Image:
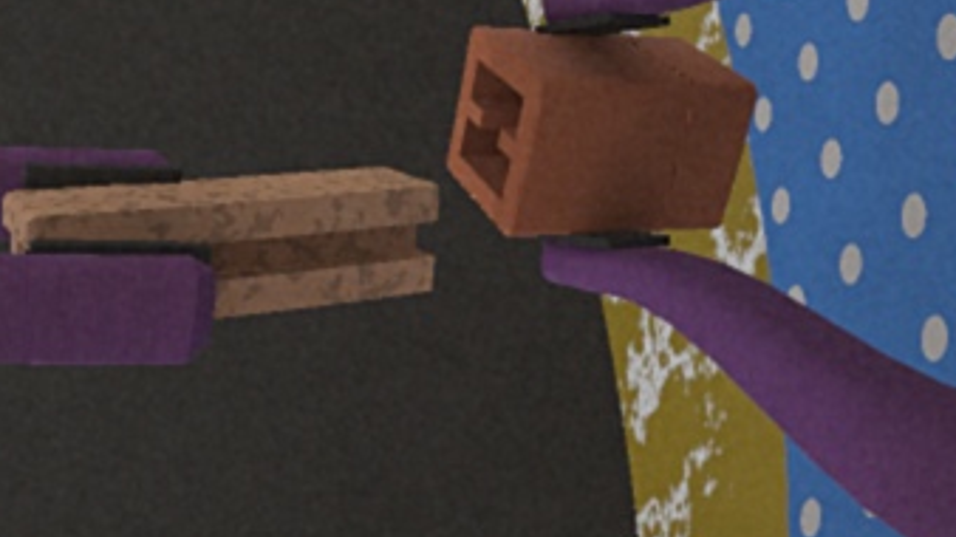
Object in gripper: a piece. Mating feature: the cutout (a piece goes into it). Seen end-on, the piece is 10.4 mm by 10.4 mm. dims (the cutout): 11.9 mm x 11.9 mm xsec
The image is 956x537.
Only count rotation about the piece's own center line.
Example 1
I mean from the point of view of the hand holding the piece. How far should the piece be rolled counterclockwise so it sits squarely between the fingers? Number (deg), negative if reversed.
-15.2
